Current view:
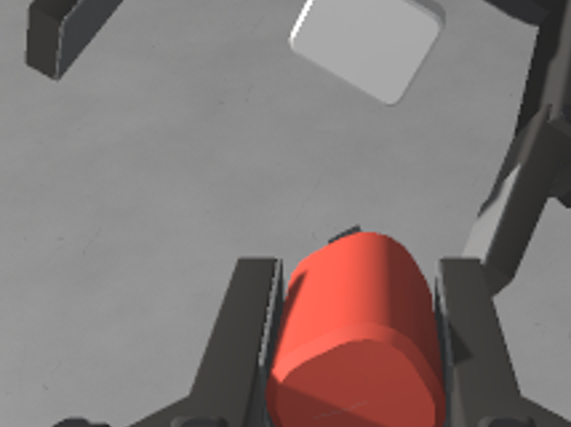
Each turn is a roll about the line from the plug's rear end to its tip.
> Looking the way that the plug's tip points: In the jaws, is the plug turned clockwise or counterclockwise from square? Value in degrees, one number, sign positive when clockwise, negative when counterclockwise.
-29
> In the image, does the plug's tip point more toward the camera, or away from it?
Away
